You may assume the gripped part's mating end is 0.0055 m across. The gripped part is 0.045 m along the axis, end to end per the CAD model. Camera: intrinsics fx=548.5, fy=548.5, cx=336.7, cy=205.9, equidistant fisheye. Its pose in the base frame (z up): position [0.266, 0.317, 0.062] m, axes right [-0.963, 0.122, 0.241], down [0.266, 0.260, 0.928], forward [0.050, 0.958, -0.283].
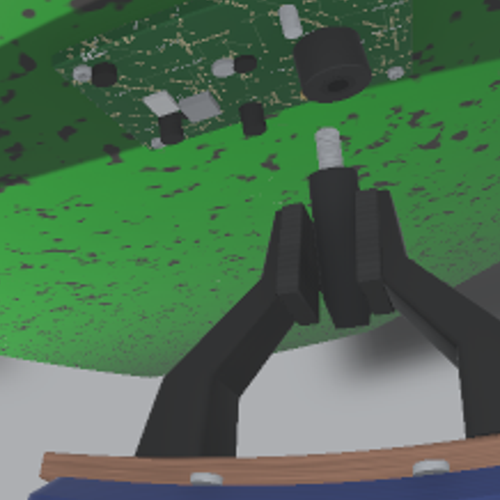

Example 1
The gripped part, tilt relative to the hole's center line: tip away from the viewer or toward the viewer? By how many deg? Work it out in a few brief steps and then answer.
If it were straight, the gripped part would be seen about 66° from end-on
It's seen about 67° from end-on
Its rear end leans 67 - 66 = 1° away from the viewer, so its tip points toward the viewer
=> 1° toward
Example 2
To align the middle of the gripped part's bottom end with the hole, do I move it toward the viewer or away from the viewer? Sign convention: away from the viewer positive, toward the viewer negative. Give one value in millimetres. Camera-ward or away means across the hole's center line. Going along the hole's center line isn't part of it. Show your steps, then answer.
Tip at (326, 130), hole at (337, 85)
Gap along the axis ≈ 13.7 mm
Pushed straight in, it lands at (313, 80)
Its miss has a component of 11.4 px toward the viewer
Scale that way ≈ 1.97 px/mm
Offset = 11.4 / 1.97 = 5.8 mm
=> 5.8
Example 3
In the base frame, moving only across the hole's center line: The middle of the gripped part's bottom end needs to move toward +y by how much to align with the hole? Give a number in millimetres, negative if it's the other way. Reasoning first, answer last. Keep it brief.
Move to the right ≈ 5.5 mm, along [-1.00, 0.01, 0.00]
Move away from the viewer ≈ 5.8 mm, along [0.01, 1.00, 0.00]
y: 5.5 × 0.01 + 5.8 × 1.0 = 5.9 mm
=> 5.9
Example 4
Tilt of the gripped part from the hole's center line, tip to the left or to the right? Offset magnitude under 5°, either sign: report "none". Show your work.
Tip at (326, 130)
30 mm back along its center line: (343, 258)
If it were straight, that would be at (359, 254)
The difference has a component of 16.6 px to the left
At about 4.65 px/mm, that's 16.6 / 4.65 = 3.6 mm
Its rear end leans asin(3.6 / 30) = 7° that way, so its tip points to the right
=> right
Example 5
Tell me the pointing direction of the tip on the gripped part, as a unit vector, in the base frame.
[-0.12, -0.02, -0.99]
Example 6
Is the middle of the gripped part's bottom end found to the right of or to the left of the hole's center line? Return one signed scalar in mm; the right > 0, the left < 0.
-5.5
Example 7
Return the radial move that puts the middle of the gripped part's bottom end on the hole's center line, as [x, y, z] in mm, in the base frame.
[-5.4, 5.8, 0.0]
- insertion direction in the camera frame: [-0.24, -0.93, 0.28]
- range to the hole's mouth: 13.8 cm
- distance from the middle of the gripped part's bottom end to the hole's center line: 8.0 mm
